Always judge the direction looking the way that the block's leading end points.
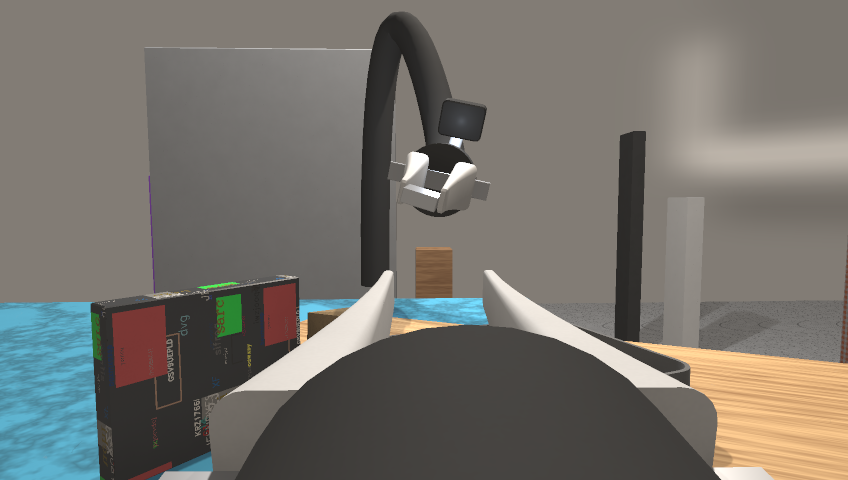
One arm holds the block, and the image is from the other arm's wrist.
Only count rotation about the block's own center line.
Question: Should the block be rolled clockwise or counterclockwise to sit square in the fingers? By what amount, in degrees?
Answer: 5° clockwise
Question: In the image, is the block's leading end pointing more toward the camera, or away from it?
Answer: Toward
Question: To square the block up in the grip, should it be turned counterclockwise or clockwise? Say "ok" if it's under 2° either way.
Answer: Clockwise
